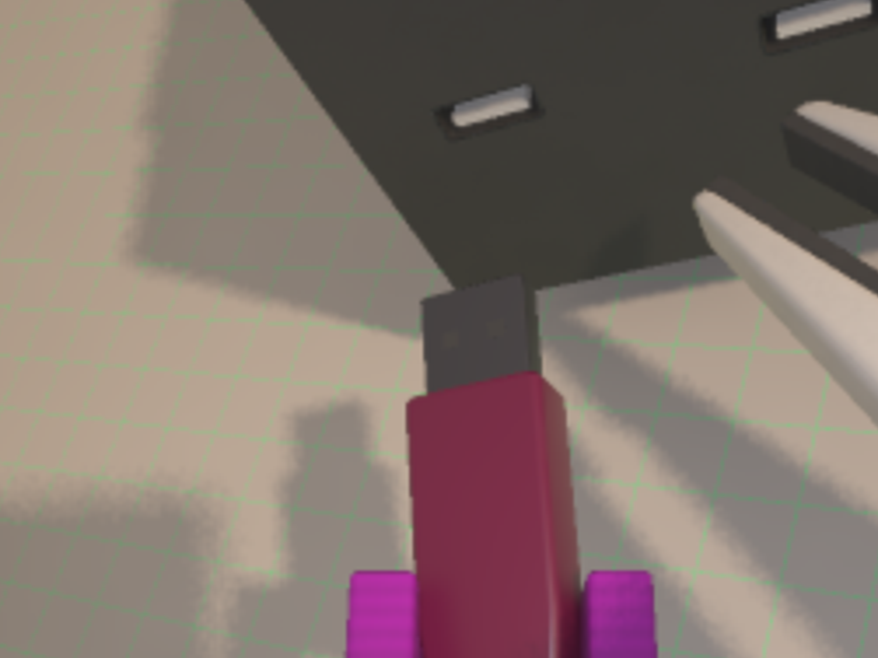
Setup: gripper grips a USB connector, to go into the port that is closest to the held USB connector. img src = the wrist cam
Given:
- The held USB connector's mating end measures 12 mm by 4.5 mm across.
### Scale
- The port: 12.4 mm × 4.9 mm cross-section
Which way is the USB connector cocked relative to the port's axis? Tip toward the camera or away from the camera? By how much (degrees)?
Toward, 8°
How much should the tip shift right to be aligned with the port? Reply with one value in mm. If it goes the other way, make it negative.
-0.2
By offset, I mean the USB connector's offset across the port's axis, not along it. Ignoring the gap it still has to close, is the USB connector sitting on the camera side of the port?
Yes
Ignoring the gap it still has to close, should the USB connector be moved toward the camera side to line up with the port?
No
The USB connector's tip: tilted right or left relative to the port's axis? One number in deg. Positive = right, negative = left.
-7
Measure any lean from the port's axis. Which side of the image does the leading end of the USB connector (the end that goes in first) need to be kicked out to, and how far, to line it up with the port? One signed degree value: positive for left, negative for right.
-7°
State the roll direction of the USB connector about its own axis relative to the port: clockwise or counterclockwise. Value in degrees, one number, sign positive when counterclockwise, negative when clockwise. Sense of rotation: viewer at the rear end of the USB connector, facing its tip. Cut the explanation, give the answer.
0
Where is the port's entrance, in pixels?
(488, 112)
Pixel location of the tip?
(477, 293)
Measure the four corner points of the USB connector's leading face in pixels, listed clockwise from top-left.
(419, 297), (521, 271), (536, 288), (437, 314)
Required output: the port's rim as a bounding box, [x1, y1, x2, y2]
[432, 83, 543, 140]
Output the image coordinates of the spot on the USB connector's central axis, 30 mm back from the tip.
(497, 561)
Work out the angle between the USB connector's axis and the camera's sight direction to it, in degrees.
63°
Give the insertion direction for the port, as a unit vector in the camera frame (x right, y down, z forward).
[0.05, -0.94, 0.34]
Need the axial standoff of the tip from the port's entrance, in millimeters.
27.3 mm
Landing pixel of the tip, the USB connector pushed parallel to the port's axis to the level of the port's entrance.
(491, 98)
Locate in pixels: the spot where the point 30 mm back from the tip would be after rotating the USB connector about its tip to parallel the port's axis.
(460, 549)
